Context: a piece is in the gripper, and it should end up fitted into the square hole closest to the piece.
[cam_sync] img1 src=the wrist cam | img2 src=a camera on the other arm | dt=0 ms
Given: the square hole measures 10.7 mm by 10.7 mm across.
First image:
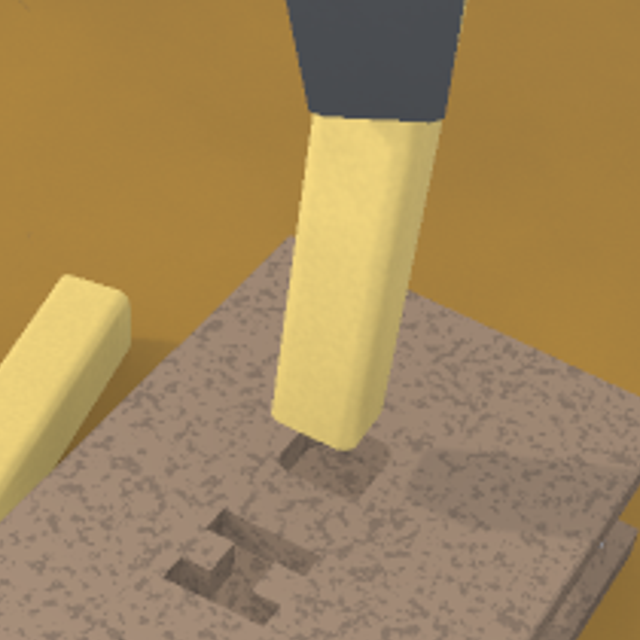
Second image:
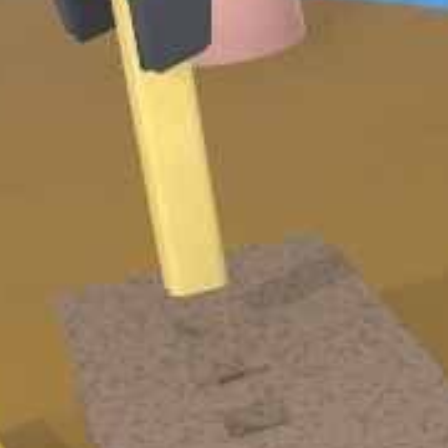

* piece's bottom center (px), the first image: (327, 410)
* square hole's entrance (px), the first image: (336, 456)
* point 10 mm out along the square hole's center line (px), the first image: (343, 388)
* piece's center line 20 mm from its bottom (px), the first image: (355, 252)
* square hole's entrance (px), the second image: (204, 322)
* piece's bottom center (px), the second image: (195, 283)
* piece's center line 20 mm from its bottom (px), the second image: (175, 171)
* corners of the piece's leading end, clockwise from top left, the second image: (162, 282), (216, 269), (230, 284), (174, 298)
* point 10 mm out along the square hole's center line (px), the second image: (193, 270)
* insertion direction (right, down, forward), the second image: [0.18, 0.88, 0.44]
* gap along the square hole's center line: 8.6 mm
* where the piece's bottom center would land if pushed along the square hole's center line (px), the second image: (205, 328)
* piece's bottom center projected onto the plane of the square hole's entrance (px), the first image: (321, 469)

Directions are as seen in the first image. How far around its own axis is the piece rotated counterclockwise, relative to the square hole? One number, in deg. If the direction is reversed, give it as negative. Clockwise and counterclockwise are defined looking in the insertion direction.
+3.2

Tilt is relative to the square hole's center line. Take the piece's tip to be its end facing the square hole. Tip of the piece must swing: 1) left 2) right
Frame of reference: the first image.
2

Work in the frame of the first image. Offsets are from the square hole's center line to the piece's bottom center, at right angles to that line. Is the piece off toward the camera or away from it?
toward

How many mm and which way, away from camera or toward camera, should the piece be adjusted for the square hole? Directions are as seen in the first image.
2.4 mm away from the camera.

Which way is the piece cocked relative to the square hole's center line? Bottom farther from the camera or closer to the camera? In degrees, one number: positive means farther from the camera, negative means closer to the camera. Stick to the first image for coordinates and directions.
-1.8

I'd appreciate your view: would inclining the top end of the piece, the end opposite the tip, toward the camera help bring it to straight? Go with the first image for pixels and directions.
Yes
